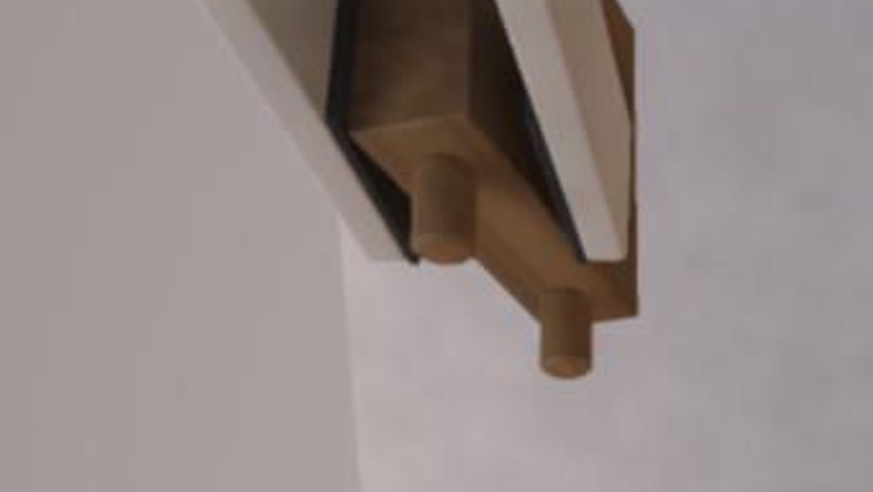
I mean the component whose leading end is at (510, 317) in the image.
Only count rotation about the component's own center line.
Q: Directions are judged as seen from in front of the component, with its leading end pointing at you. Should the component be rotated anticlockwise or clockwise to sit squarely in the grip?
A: clockwise
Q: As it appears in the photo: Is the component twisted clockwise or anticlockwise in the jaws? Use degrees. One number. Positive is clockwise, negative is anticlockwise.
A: -13
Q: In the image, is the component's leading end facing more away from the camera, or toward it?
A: toward
